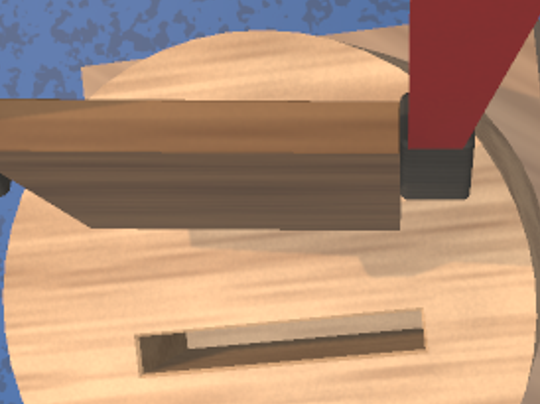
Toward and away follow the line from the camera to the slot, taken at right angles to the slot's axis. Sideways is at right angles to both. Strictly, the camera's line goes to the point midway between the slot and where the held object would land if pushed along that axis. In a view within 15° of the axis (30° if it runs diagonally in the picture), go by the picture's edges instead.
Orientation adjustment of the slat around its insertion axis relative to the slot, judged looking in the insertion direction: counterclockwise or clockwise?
counterclockwise
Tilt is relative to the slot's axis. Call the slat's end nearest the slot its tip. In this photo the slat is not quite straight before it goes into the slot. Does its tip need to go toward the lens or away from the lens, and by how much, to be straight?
Toward the lens, 15°
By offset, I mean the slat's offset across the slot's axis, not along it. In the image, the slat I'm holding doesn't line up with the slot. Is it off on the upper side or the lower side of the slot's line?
upper
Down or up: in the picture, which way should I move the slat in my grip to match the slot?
down
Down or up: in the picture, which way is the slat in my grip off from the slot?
up
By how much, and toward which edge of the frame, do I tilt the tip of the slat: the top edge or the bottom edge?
9° toward the top edge
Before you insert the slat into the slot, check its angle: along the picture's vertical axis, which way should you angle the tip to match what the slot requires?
Up
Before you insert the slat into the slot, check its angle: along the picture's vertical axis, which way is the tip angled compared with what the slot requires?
Down
